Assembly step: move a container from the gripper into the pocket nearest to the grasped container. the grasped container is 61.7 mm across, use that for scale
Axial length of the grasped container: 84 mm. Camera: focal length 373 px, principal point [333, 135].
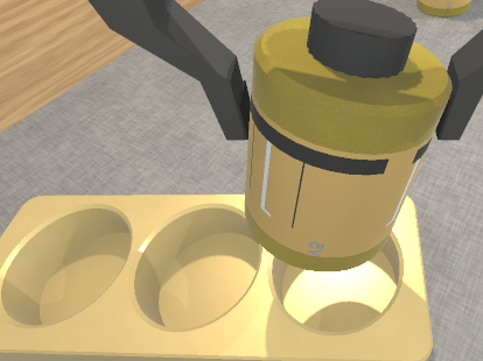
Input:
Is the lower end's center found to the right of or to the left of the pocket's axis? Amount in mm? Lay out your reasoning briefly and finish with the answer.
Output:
Lower end at [318, 209], pocket at [335, 261]
Gap along the axis ≈ 47.0 mm
Pushed straight in, it lands at [328, 257]
Its miss has a component of 6.1 px left
Scale that way ≈ 1.95 px/mm
Offset = 6.1 / 1.95 = 3.1 mm
=> left, 3.1 mm
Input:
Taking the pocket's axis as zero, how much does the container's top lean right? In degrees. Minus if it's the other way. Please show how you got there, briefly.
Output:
Lower end at [318, 209]
50 mm back along its center line: [342, 112]
If it were straight, that would be at [303, 128]
The difference has a component of 41.6 px right
At about 3.0 px/mm, that's 41.6 / 3.0 = 13.9 mm
Its top leans asin(13.9 / 50) = 16° that way, so its lower end points left
=> 16
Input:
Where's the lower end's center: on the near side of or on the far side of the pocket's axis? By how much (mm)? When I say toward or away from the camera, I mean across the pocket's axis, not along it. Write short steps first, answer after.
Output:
Lower end at [318, 209], pocket at [335, 261]
Gap along the axis ≈ 47.0 mm
Pushed straight in, it lands at [328, 257]
Its miss has a component of 5.2 px to the far side
Scale that way ≈ 1.86 px/mm
Offset = 5.2 / 1.86 = 2.8 mm
=> far side, 2.8 mm
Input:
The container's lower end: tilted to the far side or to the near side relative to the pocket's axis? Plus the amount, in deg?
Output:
near side, 8°
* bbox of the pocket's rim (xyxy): [271, 205, 399, 330]
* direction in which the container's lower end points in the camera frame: [-0.18, 0.78, 0.59]
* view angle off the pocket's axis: 24°
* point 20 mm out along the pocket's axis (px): [332, 243]
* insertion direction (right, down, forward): [0.07, 0.67, 0.74]
